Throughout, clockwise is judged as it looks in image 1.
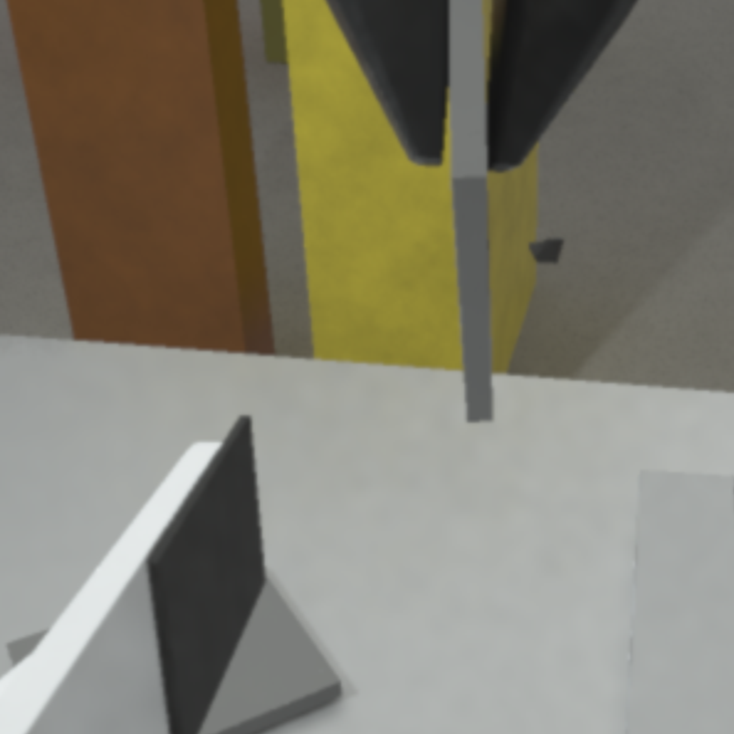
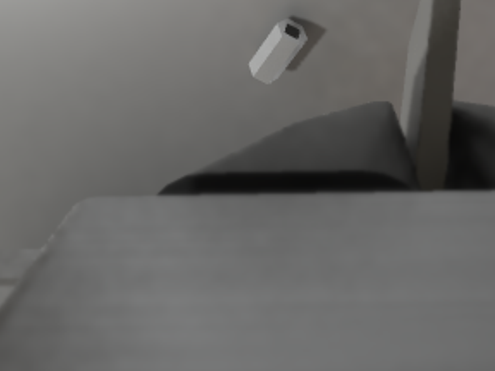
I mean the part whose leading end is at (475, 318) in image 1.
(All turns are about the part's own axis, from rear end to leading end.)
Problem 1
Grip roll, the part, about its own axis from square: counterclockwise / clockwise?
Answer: Counterclockwise
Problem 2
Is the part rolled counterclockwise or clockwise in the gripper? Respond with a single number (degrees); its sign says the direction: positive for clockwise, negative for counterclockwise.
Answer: -9.1
